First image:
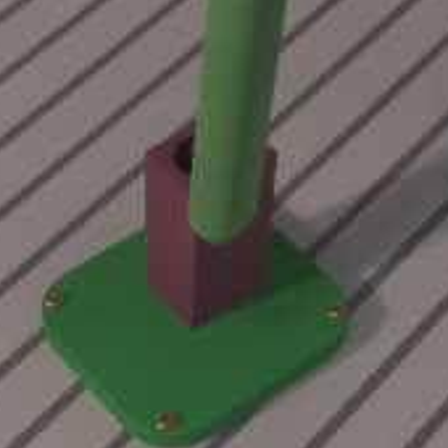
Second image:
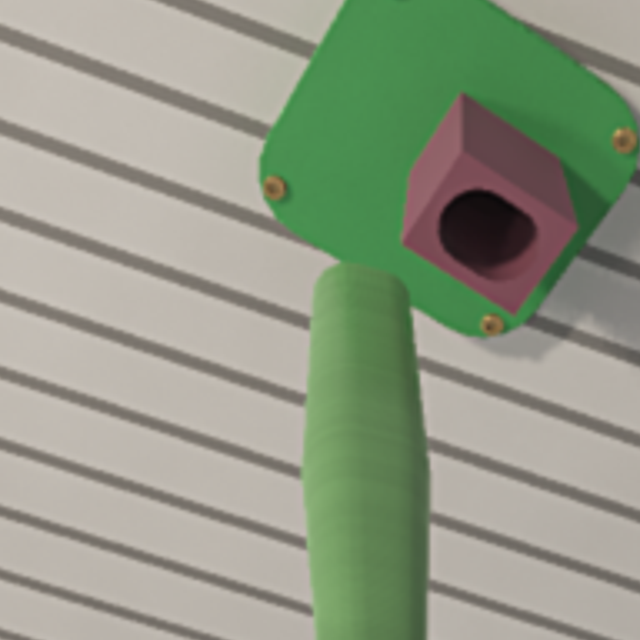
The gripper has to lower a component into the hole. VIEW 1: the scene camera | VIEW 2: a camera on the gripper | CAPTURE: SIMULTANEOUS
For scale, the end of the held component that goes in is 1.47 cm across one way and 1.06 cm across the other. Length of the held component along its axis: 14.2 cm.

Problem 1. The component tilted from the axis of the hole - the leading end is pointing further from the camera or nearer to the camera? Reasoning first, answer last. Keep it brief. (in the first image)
If it were straight, the component would be seen about 41° from end-on
It's seen about 45° from end-on
Its back end leans 45 - 41 = 4° further from the camera, so its leading end points nearer to the camera
=> Nearer
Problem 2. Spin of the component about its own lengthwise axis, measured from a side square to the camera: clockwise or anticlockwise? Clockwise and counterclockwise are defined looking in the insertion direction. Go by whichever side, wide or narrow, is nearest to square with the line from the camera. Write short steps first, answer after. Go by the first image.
Across its leading end, its midline runs from (207, 220) to (234, 235)
Square to the camera, that would run from (204, 226) to (237, 230)
So it's rolled about 31° clockwise
=> Clockwise
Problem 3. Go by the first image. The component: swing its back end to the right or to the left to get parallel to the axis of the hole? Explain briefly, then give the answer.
Leading end at (220, 228)
30 mm back along its center line: (235, 105)
If it were straight, that would be at (227, 112)
The difference has a component of 7.9 px to the right
At about 5.83 px/mm, that's 7.9 / 5.83 = 1.4 mm
Its back end leans asin(1.4 / 30) = 3° that way, so its leading end points to the left
=> Left
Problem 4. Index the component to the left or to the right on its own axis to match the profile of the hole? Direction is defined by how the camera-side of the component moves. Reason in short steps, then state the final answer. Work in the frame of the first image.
Across its leading end, its midline runs from (207, 220) to (234, 235)
Matched to the hole, that would run from (210, 218) to (231, 238)
So it's rolled about 16° to the right
=> Left
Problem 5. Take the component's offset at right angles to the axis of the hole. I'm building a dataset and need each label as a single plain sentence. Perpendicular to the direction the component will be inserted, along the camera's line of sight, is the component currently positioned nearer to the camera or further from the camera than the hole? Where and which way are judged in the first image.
It is positioned nearer to the camera.
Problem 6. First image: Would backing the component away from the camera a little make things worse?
No
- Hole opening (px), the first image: (211, 151)
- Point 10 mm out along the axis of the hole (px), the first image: (212, 114)
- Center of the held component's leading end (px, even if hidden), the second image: (361, 290)
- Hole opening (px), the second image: (489, 236)
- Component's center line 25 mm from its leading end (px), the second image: (363, 357)
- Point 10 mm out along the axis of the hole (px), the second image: (490, 257)
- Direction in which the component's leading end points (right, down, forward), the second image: [-0.03, -0.53, 0.85]
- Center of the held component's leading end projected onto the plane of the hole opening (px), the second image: (361, 289)
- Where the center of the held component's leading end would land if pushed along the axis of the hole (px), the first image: (220, 230)
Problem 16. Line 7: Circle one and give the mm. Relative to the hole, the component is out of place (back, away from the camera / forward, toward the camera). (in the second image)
Back, away from the camera, 9.4 mm
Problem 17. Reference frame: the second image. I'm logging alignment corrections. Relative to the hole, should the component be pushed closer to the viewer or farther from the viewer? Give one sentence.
It should be pushed closer to the viewer.
